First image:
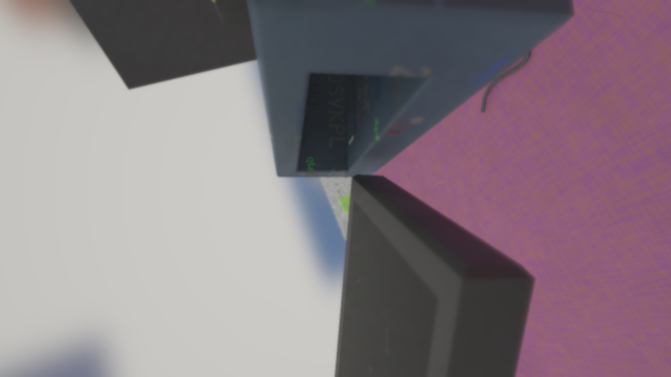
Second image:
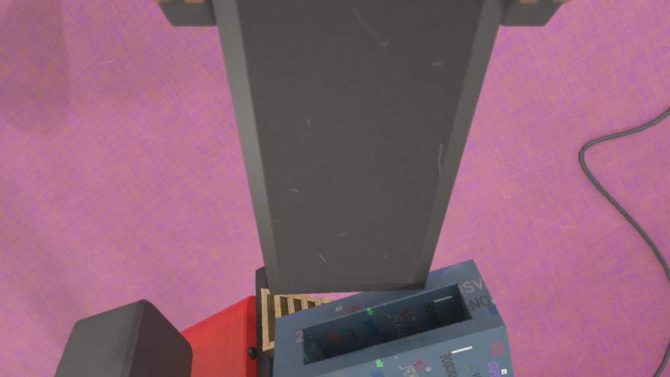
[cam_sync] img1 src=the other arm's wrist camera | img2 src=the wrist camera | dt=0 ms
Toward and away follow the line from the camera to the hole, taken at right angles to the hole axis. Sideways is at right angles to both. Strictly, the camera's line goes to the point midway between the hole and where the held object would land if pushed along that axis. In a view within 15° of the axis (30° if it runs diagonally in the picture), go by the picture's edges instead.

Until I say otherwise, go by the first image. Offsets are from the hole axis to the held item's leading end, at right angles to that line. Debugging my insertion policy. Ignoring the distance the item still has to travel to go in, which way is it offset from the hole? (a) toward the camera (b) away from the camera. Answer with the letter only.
a
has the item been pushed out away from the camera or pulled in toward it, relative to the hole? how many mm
pulled in toward the camera, 4 mm
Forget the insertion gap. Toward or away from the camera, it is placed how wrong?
Too much toward the camera
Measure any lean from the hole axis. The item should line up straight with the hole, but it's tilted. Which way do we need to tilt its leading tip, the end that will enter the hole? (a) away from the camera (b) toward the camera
a
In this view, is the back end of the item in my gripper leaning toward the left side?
Yes
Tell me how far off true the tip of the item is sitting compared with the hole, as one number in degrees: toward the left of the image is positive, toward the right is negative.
-8°
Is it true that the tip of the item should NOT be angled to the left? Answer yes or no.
no
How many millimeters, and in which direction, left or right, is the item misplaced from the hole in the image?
11 mm, right
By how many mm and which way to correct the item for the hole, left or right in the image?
11 mm left
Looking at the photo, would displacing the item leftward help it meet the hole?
Yes
